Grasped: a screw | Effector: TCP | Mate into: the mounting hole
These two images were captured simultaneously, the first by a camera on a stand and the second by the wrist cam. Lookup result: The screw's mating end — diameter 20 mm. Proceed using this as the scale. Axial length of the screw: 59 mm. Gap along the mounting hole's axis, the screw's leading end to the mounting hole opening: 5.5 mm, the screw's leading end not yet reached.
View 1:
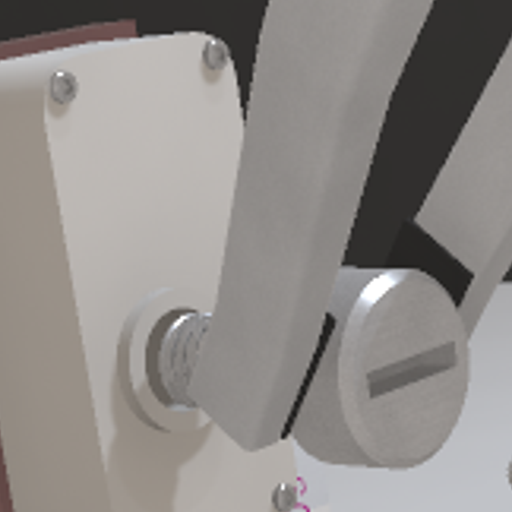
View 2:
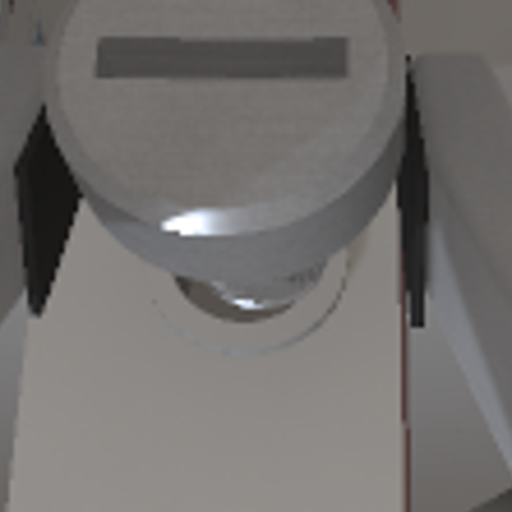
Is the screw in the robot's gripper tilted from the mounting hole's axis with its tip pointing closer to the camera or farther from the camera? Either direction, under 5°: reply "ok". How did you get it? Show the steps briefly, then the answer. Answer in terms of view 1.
If it were straight, the screw would be seen about 43° from end-on
It's seen about 45° from end-on
Its back end leans 45 - 43 = 2° farther from the camera, so its tip points closer to the camera
=> ok

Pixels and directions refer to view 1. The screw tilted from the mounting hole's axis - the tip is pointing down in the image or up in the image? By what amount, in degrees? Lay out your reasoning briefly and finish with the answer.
Tip at (191, 360)
50 mm back along its center line: (376, 367)
If it were straight, that would be at (369, 364)
The difference has a component of 3.6 px down in the image
At about 5.25 px/mm, that's 3.6 / 5.25 = 0.7 mm
Its back end leans asin(0.7 / 50) = 1° that way, so its tip points up in the image
=> Up, 1°

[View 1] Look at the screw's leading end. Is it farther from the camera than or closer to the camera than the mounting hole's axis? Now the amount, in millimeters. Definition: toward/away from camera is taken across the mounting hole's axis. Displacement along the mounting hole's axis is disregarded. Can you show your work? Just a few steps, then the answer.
View 1: tip at (191, 360), mounting hole at (183, 359)
View 2: tip at (261, 247), mounting hole at (243, 254)
Let g be the gap along the axis, d the offset away from view 1's camera, and s the offset downward in view 1
s ≈ 0.0 mm
In view 1 it looks 1.6 mm out along the axis: 0.68 g + 0.73 d = 1.6
In view 2 it looks 2.7 mm across the axis (right is positive): -0.91 d + 0.42 s = 2.7
Solving: g = 5.5 mm, d = -3.0 mm
=> Closer, 3.0 mm
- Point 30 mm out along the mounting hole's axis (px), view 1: (286, 362)
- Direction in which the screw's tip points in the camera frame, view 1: [-0.73, -0.08, 0.68]
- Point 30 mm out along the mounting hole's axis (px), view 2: (231, 183)
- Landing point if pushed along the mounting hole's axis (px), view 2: (263, 259)
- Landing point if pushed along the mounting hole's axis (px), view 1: (172, 359)

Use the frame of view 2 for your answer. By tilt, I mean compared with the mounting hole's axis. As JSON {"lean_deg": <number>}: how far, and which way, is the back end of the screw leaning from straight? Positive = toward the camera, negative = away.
{"lean_deg": -2}

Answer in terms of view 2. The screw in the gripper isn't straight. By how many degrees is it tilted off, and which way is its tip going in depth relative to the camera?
2°, tip toward the camera

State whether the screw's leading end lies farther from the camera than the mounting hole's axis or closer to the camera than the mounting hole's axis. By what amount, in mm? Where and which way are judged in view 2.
Closer, 1.1 mm

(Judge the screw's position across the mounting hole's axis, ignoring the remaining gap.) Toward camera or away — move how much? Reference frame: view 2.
1.1 mm away from the camera.
